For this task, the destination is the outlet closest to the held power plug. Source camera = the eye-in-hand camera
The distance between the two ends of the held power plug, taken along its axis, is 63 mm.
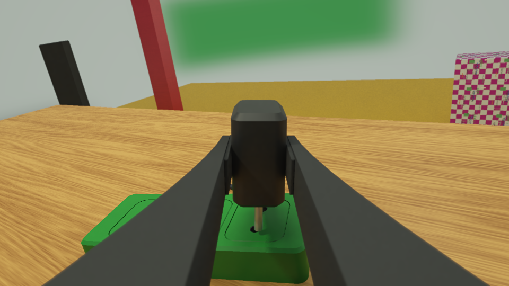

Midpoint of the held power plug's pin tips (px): (258, 220)

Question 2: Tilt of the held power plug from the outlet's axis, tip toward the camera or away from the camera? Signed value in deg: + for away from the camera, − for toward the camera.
-3

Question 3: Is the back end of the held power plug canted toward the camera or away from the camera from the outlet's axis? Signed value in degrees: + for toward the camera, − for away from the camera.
-3

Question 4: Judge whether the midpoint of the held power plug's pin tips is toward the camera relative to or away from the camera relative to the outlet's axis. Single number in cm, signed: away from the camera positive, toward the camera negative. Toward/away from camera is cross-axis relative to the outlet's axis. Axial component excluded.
-0.45

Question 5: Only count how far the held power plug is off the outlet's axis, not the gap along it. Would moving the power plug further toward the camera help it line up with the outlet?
No
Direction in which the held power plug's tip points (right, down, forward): [0.00, 0.95, 0.30]

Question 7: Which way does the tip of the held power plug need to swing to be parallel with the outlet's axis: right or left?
Right

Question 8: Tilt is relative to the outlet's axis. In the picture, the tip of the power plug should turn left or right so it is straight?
right

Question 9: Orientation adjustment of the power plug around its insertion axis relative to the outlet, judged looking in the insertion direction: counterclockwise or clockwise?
clockwise
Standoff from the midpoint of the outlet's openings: 0.21 cm
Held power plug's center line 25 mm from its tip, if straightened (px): (252, 179)
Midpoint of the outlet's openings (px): (259, 218)
